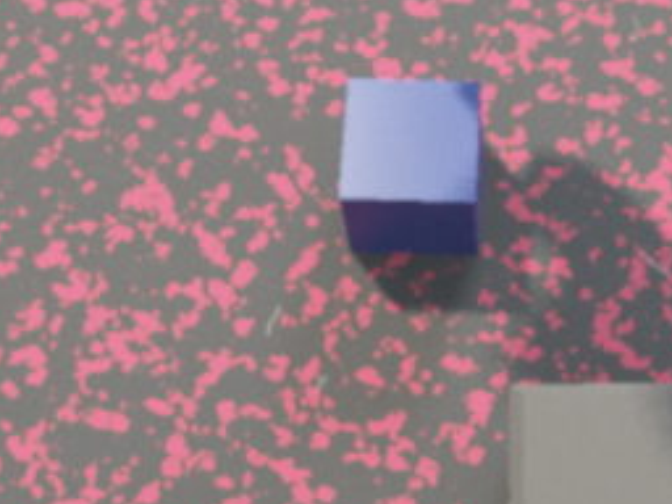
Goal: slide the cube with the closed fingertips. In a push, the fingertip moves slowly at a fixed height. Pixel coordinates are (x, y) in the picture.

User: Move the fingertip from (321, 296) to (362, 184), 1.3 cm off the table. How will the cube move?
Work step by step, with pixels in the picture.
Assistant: In the picture, it goes mostly up.
The center of mass is at (414, 168). Projected to the push's height, it's at (414, 173).
The push's line passes left of the center of mass.
Pushing up, left of the center of mass, turns it clockwise.
Answer: It slides, and turns clockwise by about 35° (seen from above).
